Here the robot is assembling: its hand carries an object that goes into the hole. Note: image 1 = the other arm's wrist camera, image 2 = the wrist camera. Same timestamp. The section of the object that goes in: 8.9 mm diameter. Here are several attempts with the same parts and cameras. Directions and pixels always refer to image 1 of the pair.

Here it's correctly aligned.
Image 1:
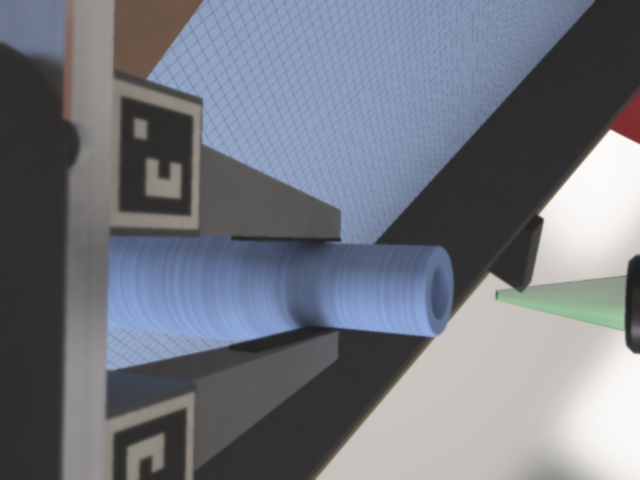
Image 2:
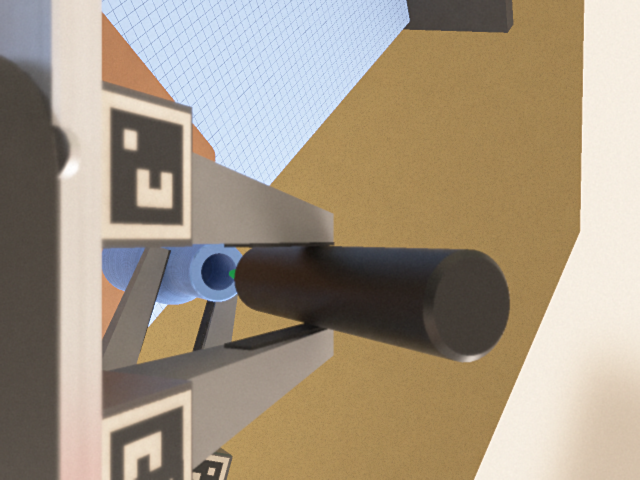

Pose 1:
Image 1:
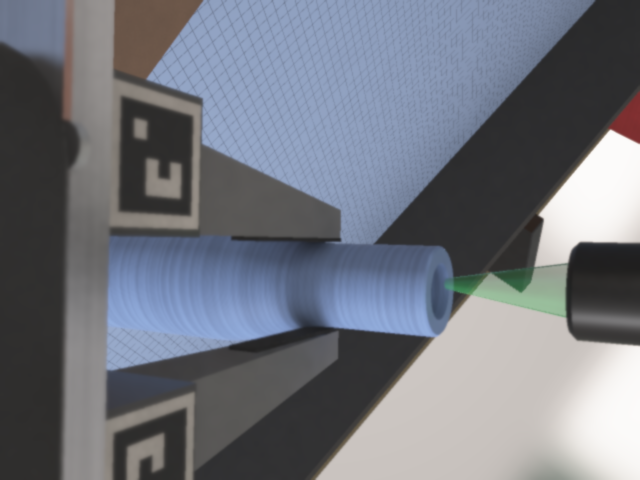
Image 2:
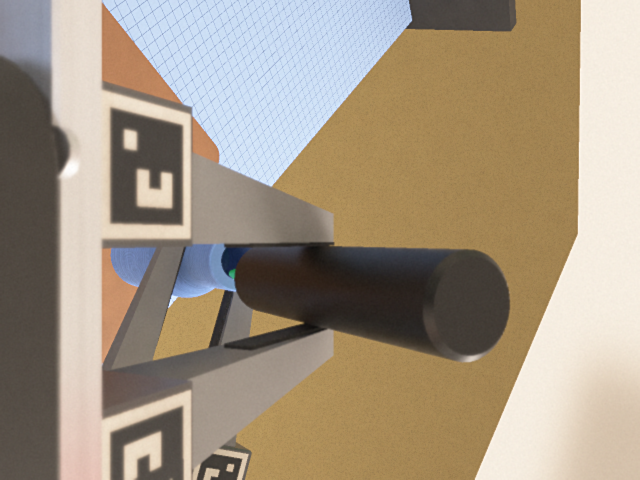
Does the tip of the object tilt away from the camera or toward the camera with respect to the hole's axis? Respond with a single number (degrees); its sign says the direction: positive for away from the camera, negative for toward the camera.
0
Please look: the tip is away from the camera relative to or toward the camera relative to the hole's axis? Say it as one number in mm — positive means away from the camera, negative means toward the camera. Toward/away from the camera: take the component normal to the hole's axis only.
-4.1
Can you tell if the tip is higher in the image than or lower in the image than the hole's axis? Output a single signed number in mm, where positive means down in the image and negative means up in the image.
-1.5
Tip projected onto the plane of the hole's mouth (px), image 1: [433, 282]

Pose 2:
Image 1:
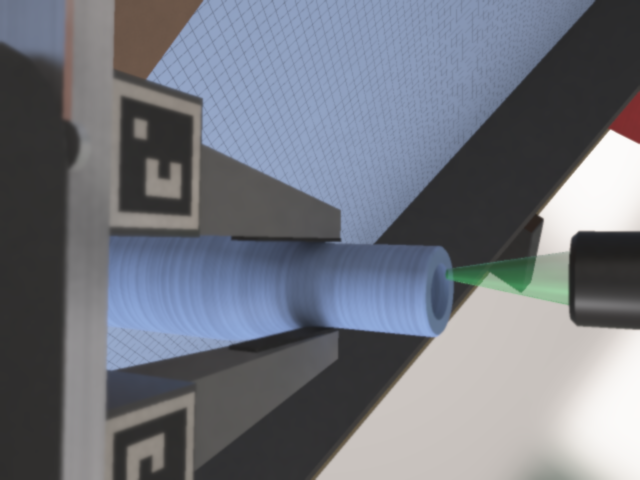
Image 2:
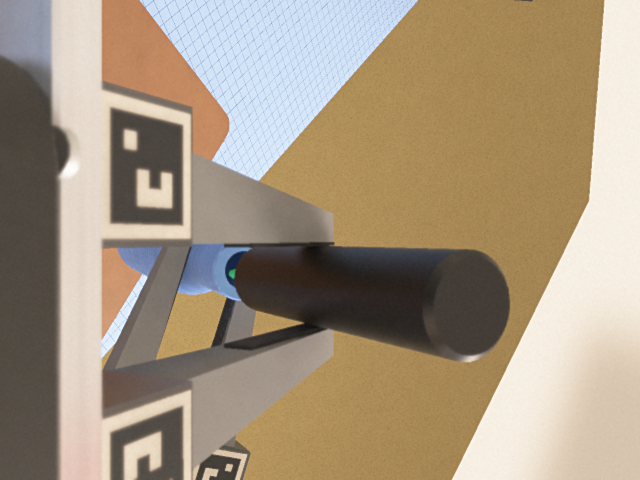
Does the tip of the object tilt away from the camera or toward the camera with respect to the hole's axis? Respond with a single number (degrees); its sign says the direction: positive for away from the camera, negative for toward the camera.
-4
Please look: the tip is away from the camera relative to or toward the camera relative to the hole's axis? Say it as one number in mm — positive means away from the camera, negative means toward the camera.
-1.9
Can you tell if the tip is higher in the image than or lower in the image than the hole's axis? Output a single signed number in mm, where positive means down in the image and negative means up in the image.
-3.2
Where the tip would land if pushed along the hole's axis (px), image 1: [437, 273]

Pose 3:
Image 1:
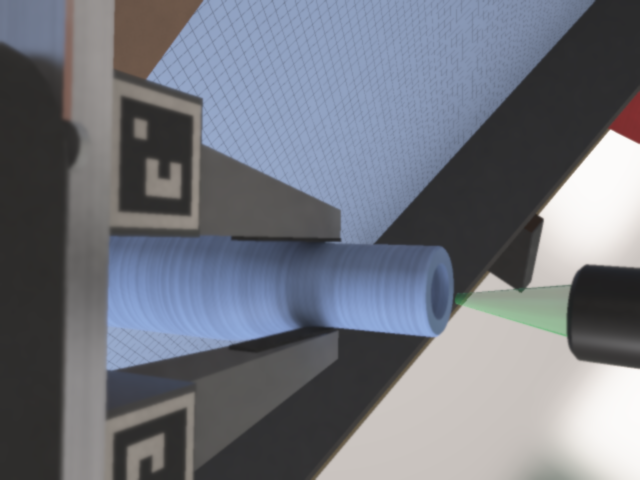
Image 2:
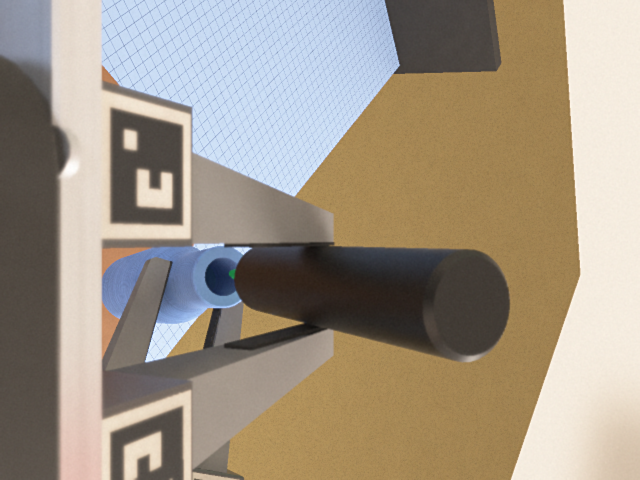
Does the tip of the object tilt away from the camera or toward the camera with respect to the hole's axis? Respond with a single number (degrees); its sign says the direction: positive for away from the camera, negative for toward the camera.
5
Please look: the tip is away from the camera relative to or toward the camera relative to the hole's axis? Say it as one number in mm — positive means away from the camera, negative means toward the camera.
1.1
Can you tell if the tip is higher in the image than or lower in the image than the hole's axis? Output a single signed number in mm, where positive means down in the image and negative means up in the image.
1.1
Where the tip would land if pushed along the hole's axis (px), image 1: [442, 297]
